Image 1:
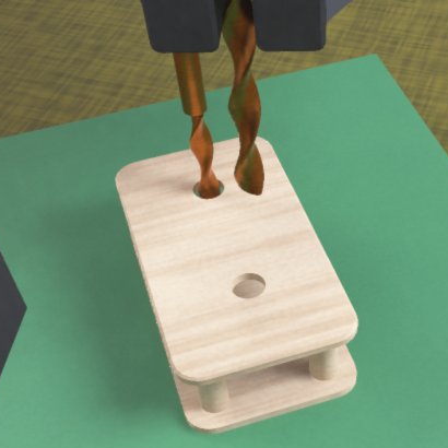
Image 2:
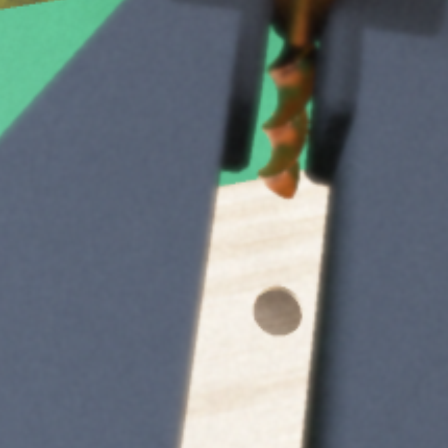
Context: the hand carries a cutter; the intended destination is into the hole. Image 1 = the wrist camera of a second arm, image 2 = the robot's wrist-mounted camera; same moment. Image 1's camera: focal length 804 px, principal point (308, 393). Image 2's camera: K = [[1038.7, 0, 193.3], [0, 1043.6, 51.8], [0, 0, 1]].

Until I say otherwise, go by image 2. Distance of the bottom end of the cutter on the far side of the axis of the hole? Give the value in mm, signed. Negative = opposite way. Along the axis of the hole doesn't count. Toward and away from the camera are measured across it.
5

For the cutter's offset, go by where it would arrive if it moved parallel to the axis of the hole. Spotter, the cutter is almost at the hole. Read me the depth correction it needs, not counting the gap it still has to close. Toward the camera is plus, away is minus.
+5 mm

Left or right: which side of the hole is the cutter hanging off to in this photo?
left

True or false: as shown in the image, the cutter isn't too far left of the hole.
False
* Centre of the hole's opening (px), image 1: (248, 285)
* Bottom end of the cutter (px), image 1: (249, 188)
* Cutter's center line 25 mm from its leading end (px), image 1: (238, 12)
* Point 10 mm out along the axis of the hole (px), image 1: (242, 241)
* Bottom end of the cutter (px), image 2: (277, 184)
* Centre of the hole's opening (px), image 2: (278, 310)
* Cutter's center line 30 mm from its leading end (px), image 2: (298, 24)
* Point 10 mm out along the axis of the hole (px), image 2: (286, 285)
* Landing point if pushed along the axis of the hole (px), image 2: (258, 263)
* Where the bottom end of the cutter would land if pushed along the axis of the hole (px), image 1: (263, 309)

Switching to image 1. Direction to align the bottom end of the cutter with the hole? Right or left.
Left

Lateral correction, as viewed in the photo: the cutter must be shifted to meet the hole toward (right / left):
Left
